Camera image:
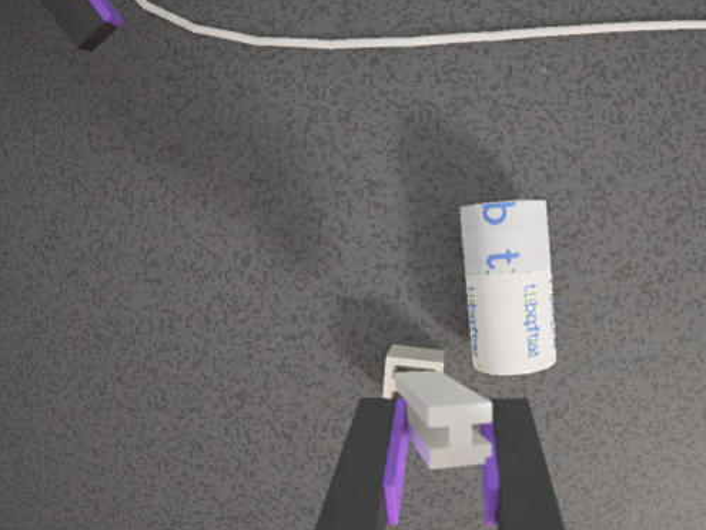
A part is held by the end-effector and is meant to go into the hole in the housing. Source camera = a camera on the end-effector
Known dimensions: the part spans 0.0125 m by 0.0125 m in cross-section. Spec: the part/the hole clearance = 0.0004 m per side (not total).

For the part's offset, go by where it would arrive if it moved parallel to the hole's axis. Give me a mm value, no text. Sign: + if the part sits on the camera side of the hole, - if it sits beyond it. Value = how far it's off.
4.1
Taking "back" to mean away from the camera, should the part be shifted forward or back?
back
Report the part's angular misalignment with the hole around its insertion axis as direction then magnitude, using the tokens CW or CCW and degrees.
CCW 6
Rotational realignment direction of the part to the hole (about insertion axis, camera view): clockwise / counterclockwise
clockwise
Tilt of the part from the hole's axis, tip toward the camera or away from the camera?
Away
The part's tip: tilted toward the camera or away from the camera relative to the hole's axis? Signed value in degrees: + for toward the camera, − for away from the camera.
-11
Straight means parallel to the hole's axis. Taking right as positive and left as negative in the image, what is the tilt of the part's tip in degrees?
-13°
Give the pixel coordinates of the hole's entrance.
(412, 387)
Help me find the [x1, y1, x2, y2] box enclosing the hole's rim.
[389, 364, 435, 409]
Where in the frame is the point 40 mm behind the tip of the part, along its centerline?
(454, 430)
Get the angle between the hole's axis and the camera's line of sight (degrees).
18 deg
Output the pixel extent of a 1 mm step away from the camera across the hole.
3.0
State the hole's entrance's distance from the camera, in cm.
16.2 cm
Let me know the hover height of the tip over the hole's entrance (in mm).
17.3 mm
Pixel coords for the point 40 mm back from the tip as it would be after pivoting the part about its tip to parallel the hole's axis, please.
(403, 455)
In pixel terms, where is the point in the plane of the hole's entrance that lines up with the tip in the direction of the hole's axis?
(421, 376)
